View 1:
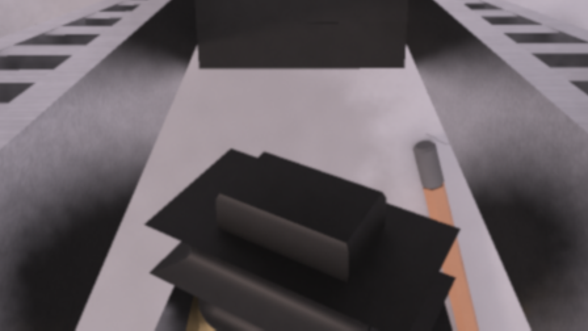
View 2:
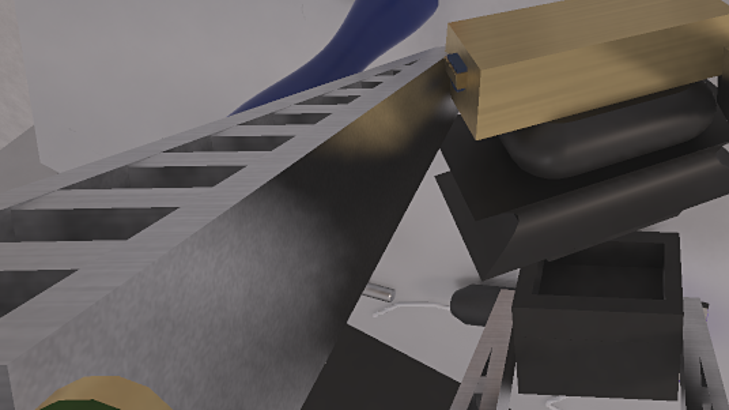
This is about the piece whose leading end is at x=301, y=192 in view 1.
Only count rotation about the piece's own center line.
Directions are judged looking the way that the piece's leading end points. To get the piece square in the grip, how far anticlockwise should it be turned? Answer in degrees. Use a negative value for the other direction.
-25

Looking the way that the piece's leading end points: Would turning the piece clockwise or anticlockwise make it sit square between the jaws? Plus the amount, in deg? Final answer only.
25 degrees clockwise
